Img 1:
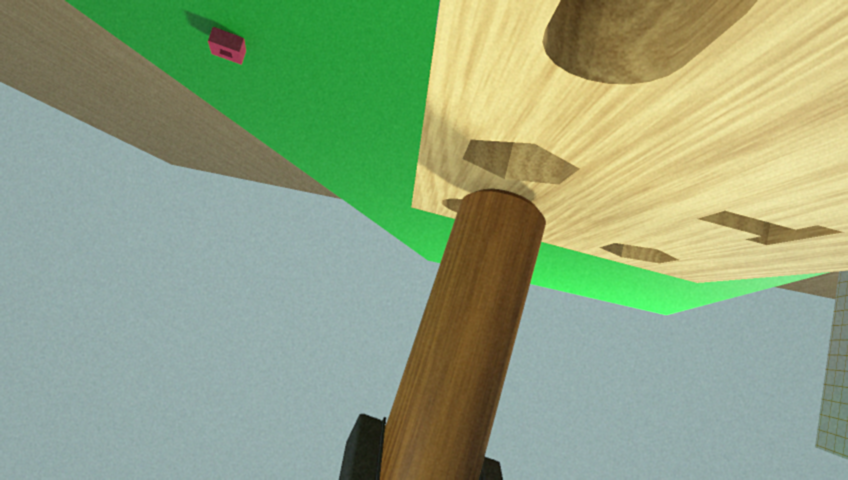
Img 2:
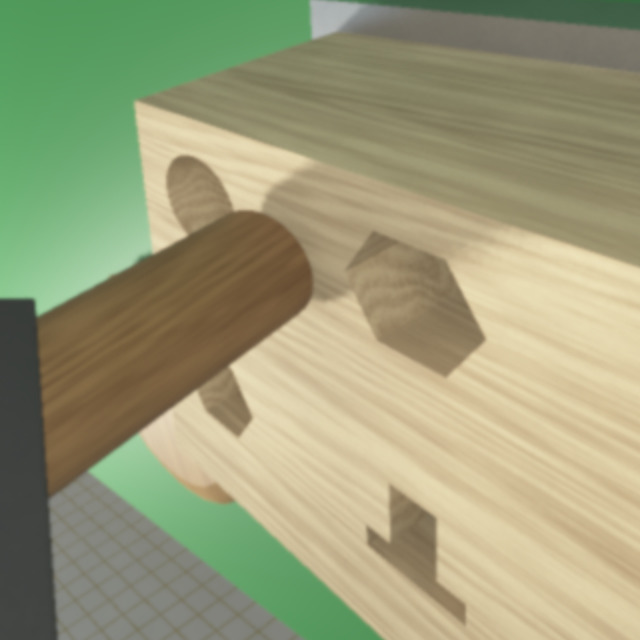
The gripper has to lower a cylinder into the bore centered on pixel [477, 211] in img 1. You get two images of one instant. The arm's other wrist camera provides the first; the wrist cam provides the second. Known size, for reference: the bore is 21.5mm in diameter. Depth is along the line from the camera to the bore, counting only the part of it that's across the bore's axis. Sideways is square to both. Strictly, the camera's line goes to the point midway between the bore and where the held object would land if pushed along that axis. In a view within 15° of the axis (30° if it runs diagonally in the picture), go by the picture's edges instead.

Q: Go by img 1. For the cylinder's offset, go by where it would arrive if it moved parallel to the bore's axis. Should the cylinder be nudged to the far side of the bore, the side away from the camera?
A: Yes

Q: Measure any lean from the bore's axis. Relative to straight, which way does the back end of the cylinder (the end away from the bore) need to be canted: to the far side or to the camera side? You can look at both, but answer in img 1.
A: Far side

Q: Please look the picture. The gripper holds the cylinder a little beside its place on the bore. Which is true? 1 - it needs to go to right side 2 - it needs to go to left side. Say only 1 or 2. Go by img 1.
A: 2

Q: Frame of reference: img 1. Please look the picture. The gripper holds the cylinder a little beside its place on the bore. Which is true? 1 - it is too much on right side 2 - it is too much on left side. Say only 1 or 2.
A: 1

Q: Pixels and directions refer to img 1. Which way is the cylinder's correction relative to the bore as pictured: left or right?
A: Left

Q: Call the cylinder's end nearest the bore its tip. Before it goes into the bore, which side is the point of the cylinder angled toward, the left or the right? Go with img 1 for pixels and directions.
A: It's angled toward the right.

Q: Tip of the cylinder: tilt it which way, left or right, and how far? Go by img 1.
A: 3° to the left

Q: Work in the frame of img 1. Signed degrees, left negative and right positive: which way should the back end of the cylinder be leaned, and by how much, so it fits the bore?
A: +3°
